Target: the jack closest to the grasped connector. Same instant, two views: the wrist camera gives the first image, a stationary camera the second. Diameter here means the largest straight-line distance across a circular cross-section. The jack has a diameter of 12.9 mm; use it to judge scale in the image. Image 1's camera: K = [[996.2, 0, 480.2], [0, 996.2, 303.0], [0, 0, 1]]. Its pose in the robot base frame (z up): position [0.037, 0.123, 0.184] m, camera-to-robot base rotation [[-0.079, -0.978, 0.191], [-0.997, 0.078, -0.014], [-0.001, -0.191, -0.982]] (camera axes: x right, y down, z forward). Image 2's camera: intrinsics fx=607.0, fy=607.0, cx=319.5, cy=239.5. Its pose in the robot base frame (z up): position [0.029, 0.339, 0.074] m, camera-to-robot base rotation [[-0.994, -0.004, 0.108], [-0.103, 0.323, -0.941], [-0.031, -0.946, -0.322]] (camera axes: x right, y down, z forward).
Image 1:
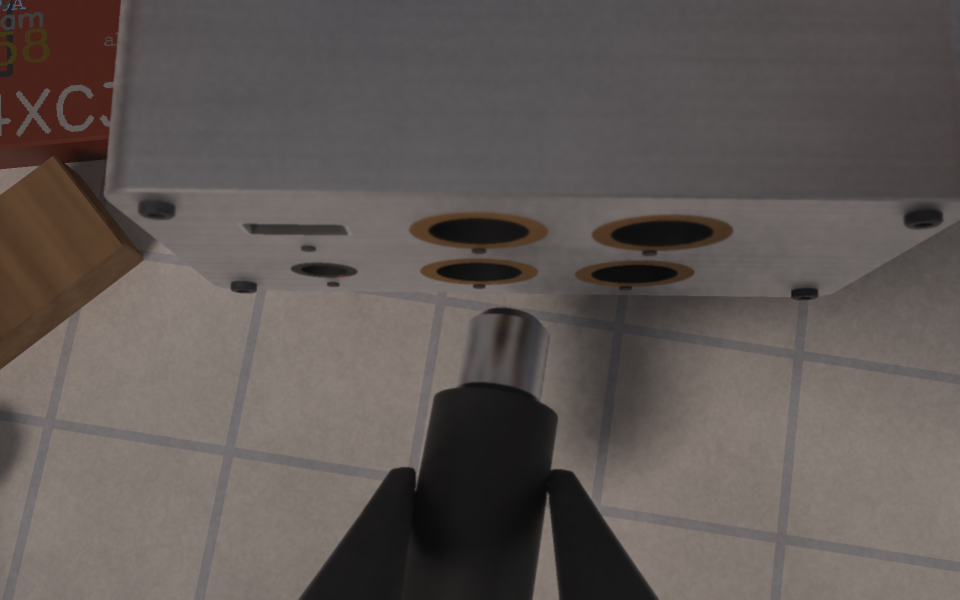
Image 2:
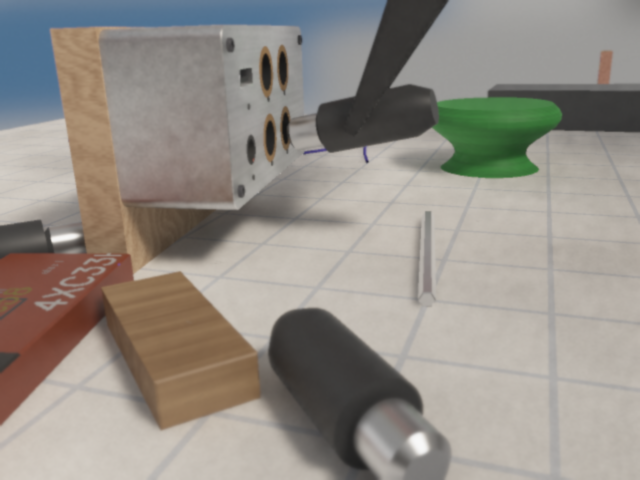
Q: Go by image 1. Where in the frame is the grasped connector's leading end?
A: (510, 319)
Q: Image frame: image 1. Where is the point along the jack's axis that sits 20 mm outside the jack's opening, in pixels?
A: (477, 406)
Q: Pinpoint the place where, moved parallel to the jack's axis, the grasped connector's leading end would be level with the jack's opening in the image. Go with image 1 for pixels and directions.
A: (510, 272)
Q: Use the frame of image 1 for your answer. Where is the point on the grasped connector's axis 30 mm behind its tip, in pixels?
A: (476, 520)
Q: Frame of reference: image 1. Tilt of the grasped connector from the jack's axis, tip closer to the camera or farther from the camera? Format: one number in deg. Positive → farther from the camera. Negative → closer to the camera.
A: 12
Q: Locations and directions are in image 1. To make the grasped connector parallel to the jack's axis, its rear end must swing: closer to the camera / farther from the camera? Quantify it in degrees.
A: farther, 12°
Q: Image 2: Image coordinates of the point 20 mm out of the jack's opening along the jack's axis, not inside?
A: (324, 138)
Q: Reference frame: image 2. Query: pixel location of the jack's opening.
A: (270, 138)
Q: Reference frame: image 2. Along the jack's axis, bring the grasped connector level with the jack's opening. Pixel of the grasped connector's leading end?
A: (273, 135)
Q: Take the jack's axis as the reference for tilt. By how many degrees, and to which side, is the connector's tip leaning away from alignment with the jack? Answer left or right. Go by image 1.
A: 9 degrees, right
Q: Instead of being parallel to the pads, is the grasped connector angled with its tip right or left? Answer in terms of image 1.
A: right
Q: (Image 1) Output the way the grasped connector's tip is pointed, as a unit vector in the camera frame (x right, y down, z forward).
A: [0.16, -0.91, 0.39]
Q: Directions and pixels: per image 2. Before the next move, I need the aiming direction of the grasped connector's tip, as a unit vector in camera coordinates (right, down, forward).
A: [-0.91, 0.12, 0.39]
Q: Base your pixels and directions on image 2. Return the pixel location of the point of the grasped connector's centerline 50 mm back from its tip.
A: (425, 108)
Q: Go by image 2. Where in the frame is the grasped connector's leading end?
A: (292, 135)
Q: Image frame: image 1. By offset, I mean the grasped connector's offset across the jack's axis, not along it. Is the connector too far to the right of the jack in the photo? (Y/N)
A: Y
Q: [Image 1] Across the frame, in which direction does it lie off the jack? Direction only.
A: right
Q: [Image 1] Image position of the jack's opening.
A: (479, 272)
